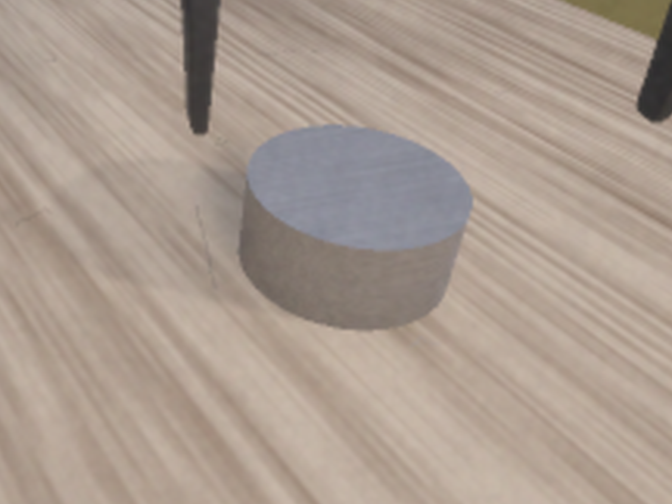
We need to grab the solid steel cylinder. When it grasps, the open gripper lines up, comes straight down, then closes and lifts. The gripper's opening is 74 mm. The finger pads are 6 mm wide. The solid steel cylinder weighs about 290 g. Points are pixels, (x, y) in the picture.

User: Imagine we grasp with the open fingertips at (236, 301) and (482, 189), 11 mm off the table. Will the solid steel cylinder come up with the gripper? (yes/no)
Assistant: yes
